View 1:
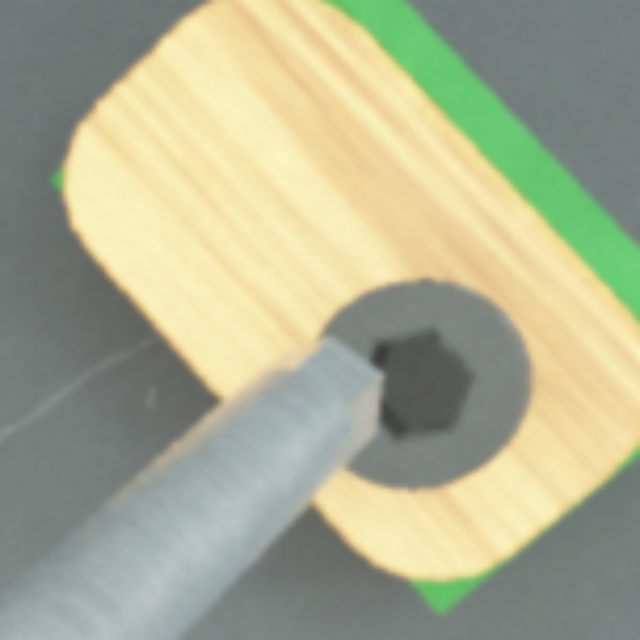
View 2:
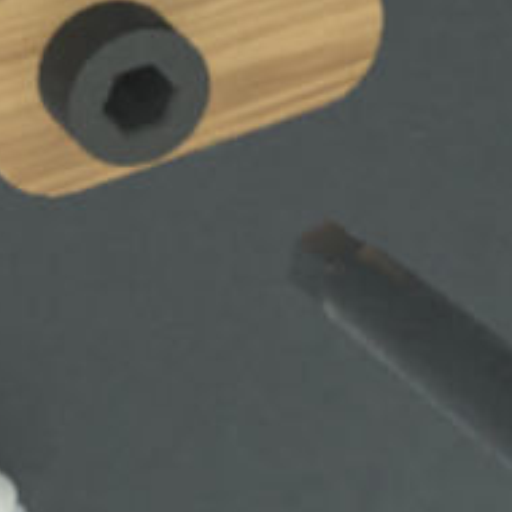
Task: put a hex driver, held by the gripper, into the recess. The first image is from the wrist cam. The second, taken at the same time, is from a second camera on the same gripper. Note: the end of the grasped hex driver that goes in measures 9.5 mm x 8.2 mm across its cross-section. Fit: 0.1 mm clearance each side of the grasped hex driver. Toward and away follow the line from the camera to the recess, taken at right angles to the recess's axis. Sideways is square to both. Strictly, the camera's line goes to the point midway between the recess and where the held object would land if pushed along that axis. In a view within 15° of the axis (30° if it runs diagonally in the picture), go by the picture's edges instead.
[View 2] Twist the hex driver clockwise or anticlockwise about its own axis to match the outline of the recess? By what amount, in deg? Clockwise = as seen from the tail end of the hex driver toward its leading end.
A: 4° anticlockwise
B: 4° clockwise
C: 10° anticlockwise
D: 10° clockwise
D

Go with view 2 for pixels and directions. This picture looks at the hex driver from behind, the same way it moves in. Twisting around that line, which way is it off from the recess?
Counterclockwise.

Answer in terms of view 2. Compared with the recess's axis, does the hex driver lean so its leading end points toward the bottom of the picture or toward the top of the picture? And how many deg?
down, 3°

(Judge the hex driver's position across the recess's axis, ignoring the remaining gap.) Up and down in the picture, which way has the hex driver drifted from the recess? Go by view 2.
Up

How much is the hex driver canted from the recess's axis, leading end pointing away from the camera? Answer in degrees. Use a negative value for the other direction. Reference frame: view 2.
15
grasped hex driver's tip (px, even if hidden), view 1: (327, 393)
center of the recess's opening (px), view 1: (411, 386)
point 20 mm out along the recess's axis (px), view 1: (377, 396)
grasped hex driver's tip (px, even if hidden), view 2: (323, 257)
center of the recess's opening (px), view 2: (141, 99)
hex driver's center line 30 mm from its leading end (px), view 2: (449, 356)
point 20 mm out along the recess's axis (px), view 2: (224, 179)
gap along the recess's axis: 39.0 mm
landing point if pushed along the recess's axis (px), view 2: (153, 96)
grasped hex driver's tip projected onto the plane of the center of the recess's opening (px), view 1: (400, 373)

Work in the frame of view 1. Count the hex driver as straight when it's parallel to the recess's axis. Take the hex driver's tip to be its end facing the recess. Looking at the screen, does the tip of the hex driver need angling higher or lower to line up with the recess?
Lower

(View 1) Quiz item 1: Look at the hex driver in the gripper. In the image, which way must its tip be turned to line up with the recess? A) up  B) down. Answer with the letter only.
B
